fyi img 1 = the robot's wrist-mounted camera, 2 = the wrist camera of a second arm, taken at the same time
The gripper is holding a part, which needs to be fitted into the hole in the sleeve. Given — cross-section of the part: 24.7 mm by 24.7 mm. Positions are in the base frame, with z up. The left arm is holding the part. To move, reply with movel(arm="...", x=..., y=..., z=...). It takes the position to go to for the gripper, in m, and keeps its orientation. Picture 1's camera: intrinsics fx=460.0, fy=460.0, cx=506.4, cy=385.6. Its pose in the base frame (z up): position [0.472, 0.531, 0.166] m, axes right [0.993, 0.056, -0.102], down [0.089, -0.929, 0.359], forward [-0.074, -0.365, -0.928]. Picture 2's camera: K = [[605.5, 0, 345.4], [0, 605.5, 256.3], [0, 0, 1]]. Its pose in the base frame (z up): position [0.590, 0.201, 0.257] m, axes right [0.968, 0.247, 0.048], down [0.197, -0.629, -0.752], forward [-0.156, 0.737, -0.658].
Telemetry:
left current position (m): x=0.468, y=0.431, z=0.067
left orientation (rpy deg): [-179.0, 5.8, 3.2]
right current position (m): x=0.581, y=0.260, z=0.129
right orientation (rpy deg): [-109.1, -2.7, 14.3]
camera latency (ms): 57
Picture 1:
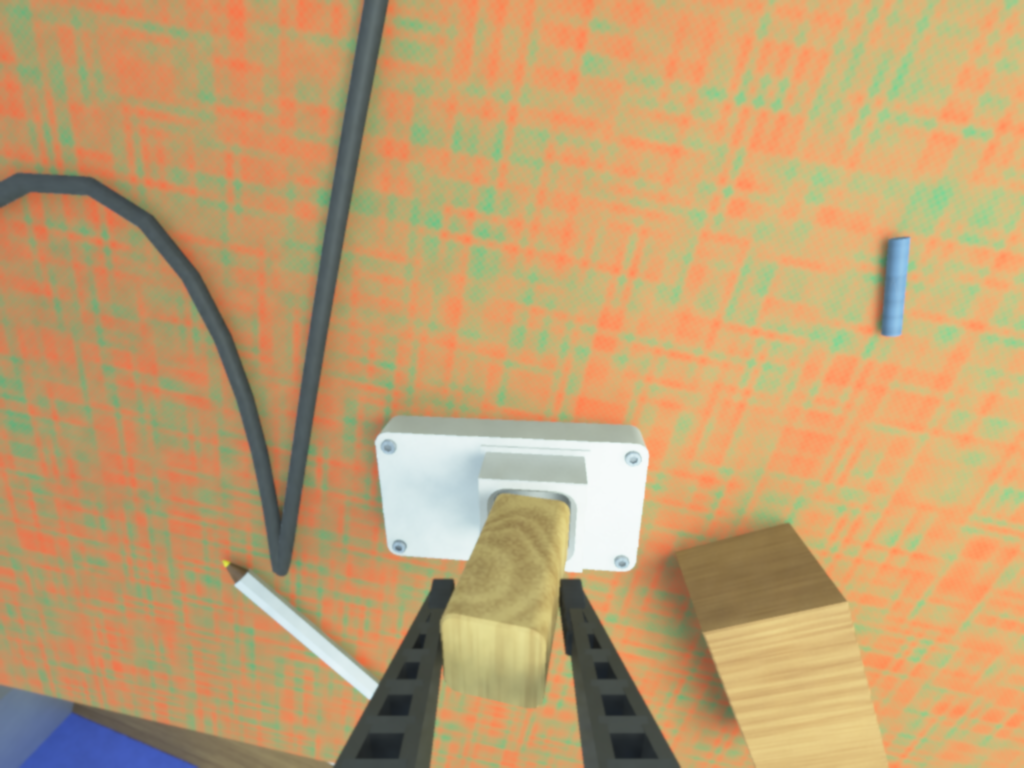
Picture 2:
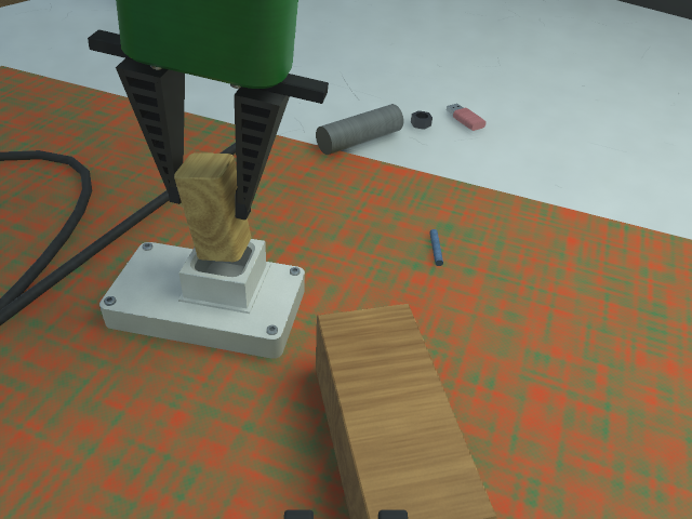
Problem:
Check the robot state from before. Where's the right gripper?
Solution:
x=0.581, y=0.260, z=0.129
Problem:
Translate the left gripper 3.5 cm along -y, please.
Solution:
movel(arm="left", x=0.468, y=0.396, z=0.067)
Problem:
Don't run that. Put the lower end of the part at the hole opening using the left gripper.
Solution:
movel(arm="left", x=0.468, y=0.428, z=0.063)
